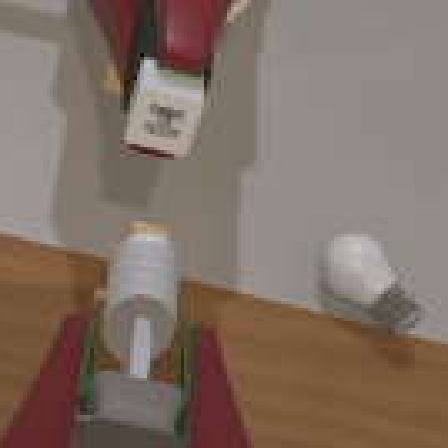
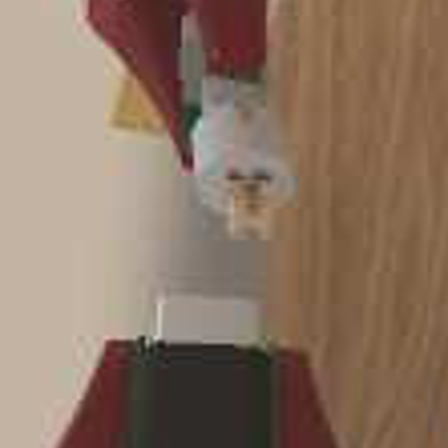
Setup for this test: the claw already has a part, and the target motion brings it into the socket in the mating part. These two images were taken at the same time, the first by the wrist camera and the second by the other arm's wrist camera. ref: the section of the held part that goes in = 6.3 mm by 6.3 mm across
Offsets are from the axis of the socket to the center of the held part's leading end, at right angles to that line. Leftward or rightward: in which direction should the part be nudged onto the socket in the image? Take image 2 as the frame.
Leftward
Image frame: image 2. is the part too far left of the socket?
no
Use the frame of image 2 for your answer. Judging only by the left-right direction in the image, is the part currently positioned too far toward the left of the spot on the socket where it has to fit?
No
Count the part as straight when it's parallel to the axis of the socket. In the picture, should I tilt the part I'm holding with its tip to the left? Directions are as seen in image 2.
Yes
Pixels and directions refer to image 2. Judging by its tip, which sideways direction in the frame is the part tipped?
Right
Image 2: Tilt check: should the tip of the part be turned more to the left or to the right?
left
